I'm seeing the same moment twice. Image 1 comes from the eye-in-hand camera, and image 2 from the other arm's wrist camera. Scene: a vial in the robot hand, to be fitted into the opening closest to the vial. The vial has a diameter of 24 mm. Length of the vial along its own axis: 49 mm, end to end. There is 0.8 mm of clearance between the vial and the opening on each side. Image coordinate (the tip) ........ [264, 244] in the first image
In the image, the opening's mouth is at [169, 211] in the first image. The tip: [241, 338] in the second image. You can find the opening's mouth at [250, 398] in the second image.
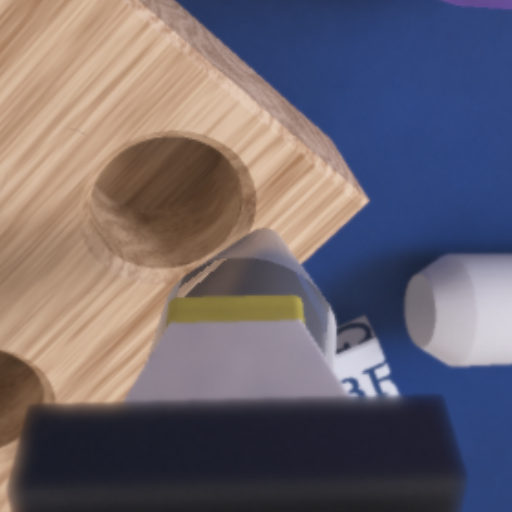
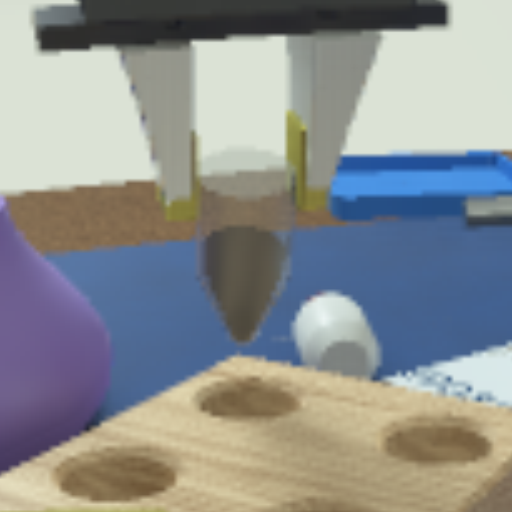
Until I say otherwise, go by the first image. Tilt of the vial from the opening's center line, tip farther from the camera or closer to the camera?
farther
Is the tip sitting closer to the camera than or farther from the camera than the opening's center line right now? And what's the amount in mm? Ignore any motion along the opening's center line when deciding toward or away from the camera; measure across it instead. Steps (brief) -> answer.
The first image: tip at [264, 244], opening at [169, 211]
The second image: tip at [241, 338], opening at [250, 398]
Let g be the gap along the axis, d the offset away from the first image's camera, and s the offset to the right in the first image
s ≈ 13.0 mm
In the first image it looks 8.6 mm out along the axis: 0.53 g + 0.84 d - 0.07 s = 8.6
In the second image it looks 15.5 mm out along the axis: 0.93 g + 0.15 d + 0.33 s = 15.5
Solving: g = 11.4 mm, d = 4.1 mm
=> farther, 4.1 mm
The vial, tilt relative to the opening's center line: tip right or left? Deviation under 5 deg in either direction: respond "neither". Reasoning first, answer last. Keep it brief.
Tip at [264, 244]
10 mm back along its center line: [257, 281]
If it were straight, that would be at [279, 281]
The difference has a component of 20.8 px left
At about 6.76 px/mm, that's 20.8 / 6.76 = 3.1 mm
Its rear end leans asin(3.1 / 10) = 18° that way, so its tip points right
=> right
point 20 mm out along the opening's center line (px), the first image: [187, 282]
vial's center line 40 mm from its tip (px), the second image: [244, 205]
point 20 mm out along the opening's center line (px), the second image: [248, 322]
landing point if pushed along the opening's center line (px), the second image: [242, 379]
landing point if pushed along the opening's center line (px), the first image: [249, 206]
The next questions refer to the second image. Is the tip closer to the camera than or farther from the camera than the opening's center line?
farther
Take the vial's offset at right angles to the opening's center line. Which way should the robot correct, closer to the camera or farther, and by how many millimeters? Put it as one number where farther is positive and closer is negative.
-13.5 mm
